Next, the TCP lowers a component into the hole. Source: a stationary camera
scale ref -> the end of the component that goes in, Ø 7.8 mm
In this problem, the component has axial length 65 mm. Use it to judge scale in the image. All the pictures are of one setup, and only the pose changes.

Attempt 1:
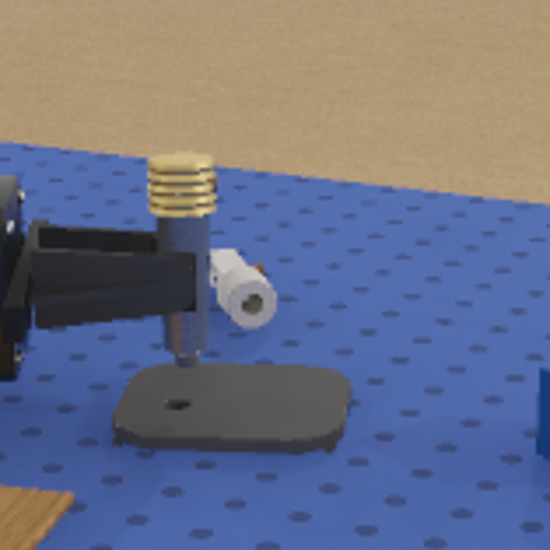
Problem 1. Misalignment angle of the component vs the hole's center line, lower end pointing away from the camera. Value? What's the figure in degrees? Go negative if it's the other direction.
-5.5
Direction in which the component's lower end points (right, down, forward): [0.02, 0.95, 0.31]
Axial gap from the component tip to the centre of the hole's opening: 12.3 mm

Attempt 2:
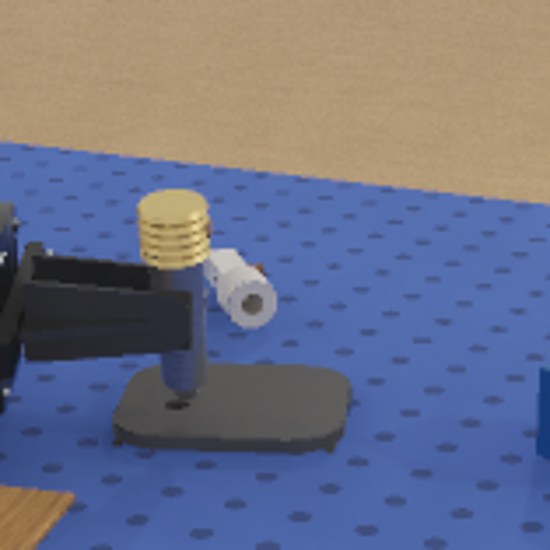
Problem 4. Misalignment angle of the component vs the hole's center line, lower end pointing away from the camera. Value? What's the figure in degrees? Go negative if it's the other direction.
8.7
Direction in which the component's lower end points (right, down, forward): [0.05, 0.85, 0.53]
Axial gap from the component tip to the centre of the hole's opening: 7.0 mm

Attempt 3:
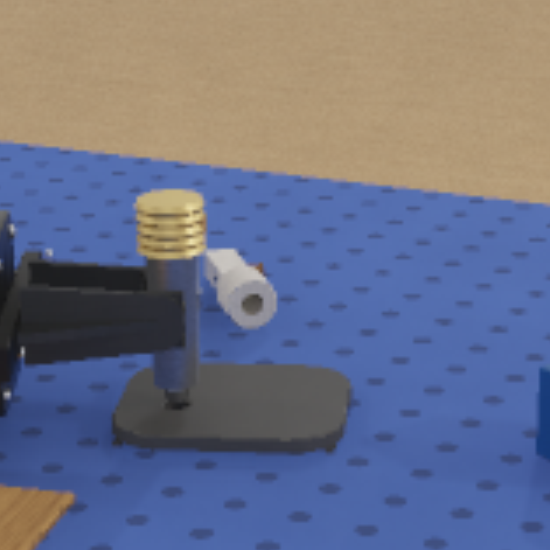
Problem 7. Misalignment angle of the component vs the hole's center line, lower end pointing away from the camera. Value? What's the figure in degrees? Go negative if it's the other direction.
-0.4
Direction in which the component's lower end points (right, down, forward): [0.02, 0.92, 0.39]
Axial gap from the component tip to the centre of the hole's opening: 2.0 mm

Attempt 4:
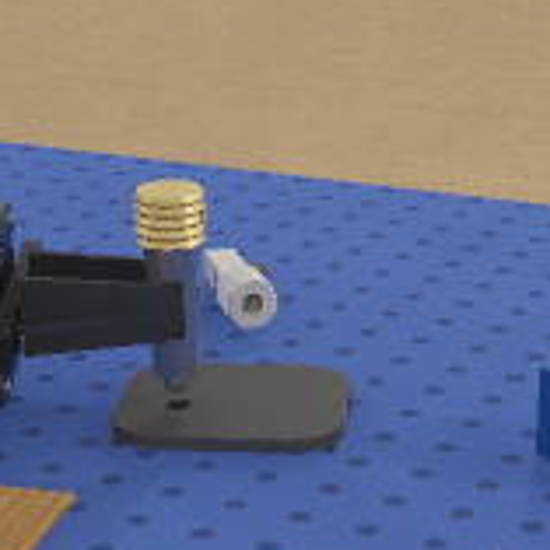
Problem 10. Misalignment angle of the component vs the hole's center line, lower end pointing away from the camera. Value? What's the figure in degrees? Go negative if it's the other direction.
0.0
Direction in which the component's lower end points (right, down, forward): [0.02, 0.92, 0.40]
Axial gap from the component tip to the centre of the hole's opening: 5.0 mm

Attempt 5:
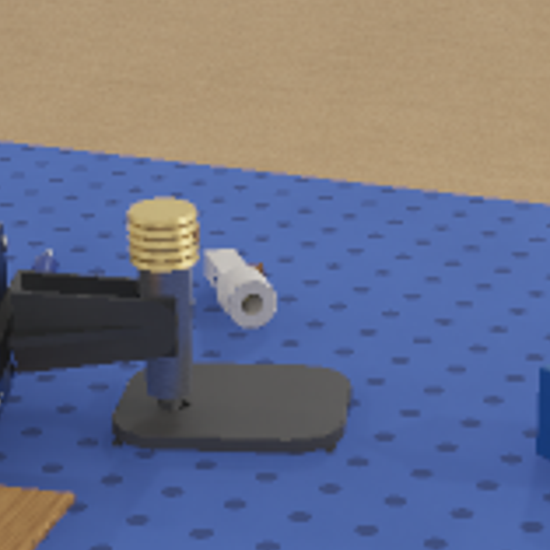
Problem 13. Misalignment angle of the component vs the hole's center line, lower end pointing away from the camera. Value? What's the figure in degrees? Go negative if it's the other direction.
2.7
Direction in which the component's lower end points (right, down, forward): [0.02, 0.90, 0.44]
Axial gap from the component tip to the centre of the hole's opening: 1.1 mm

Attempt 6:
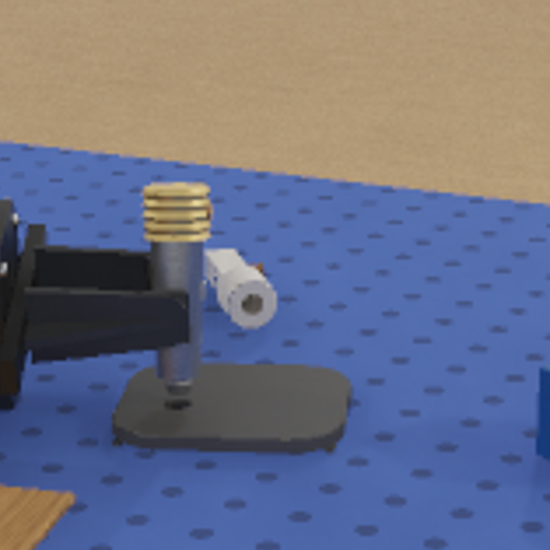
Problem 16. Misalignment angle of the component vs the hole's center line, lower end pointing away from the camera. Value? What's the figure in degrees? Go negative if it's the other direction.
-10.1
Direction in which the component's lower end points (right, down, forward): [0.01, 0.97, 0.23]
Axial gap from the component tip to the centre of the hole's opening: 3.0 mm
